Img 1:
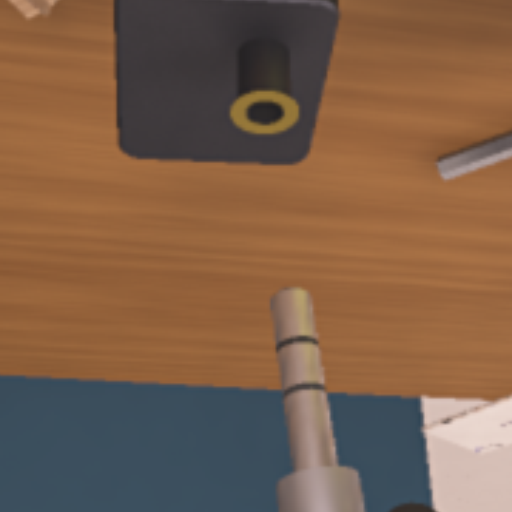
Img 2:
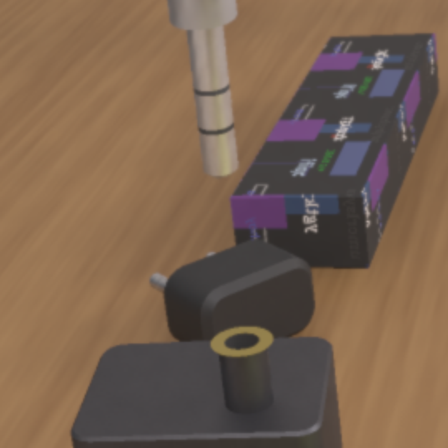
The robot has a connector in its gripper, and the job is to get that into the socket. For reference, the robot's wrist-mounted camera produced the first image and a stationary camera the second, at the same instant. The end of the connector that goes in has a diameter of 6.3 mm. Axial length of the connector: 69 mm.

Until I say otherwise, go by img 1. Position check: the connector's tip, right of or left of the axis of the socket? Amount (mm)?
3.0 mm right

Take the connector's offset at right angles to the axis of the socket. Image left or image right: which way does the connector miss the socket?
Image right

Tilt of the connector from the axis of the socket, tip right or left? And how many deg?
5° left

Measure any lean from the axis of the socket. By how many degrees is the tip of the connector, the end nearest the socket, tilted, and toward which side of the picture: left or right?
5° to the left

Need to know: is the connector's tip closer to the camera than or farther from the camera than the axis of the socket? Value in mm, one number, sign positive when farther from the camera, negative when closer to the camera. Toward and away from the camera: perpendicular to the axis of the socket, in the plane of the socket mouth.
-0.2
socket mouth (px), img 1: [265, 112]
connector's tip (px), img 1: [289, 293]
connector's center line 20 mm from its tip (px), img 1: [307, 414]
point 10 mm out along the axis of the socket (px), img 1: [266, 159]
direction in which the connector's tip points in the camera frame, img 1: [-0.15, -0.82, 0.56]
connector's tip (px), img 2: [221, 172]
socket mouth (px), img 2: [241, 341]
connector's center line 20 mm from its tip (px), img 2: [209, 70]
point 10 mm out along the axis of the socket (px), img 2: [236, 294]
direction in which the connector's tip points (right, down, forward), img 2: [0.12, 0.87, 0.47]
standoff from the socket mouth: 35.9 mm
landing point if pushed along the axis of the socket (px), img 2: [243, 348]
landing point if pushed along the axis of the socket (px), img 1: [282, 111]
